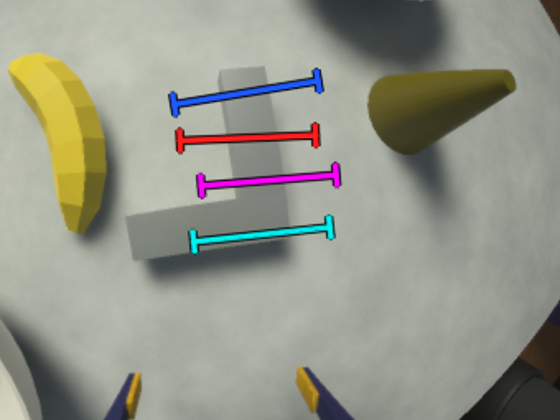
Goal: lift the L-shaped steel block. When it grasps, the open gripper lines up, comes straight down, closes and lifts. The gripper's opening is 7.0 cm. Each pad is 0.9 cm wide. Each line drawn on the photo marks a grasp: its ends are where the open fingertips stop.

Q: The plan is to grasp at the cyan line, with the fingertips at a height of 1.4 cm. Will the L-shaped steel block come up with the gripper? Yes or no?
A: No
